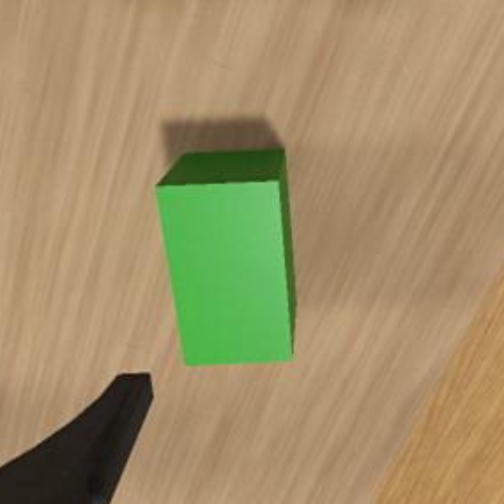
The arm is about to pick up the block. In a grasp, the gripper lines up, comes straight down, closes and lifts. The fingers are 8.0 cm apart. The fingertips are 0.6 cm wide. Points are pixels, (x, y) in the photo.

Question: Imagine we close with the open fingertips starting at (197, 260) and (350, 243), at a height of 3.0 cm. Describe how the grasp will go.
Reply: A finger hits the block on the way in.
